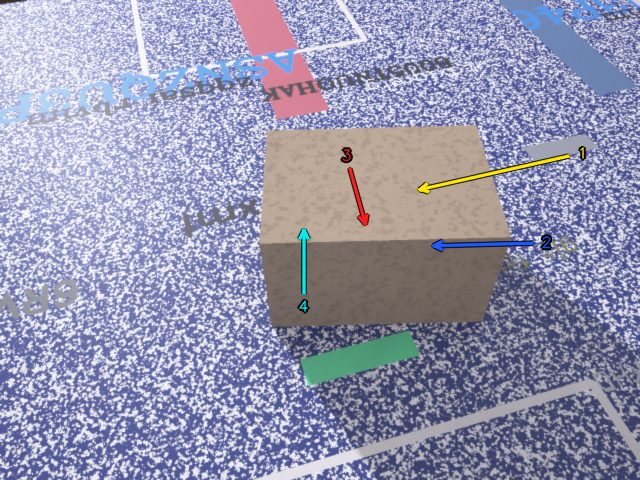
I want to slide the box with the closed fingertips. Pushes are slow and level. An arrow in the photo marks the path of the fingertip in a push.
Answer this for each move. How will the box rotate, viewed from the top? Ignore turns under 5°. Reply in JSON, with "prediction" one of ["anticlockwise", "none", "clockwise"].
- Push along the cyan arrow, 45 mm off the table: {"prediction": "clockwise"}
